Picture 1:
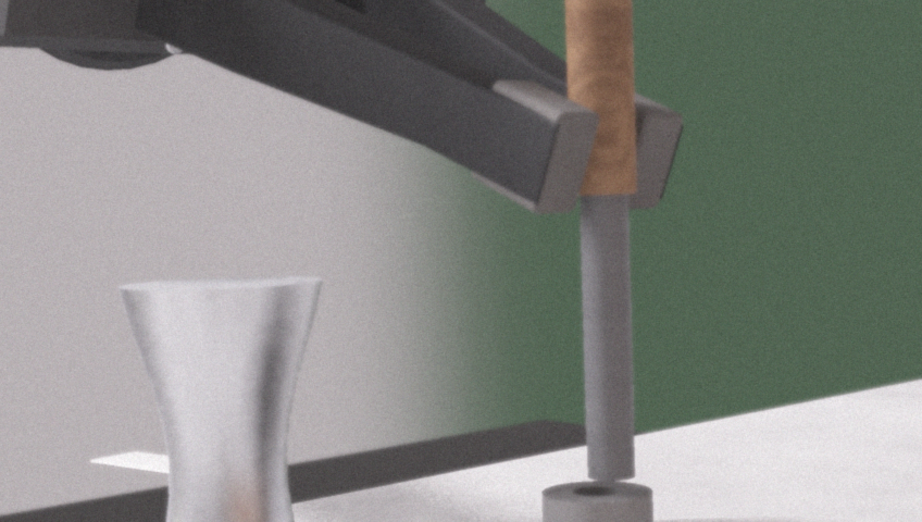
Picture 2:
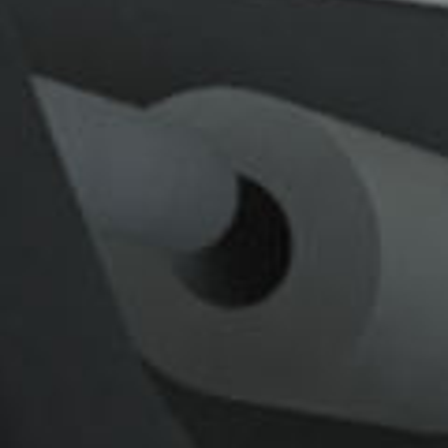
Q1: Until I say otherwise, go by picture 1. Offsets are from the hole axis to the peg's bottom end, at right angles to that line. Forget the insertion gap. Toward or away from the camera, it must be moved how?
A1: Away from the camera
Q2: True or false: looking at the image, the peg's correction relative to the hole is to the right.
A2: False
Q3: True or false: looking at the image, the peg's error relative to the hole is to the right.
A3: True
